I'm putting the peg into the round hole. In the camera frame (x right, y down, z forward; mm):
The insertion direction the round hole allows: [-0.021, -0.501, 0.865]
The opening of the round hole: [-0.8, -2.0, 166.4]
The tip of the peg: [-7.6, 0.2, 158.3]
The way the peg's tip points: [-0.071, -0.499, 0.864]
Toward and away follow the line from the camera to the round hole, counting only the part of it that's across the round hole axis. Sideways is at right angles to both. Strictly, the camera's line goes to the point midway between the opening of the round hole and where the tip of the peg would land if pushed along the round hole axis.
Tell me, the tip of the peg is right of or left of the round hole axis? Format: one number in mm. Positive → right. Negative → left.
-7.0
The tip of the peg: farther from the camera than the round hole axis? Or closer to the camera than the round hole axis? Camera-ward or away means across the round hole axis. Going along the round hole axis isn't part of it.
closer
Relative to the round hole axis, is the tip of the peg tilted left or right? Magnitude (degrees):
left, 2.9 degrees
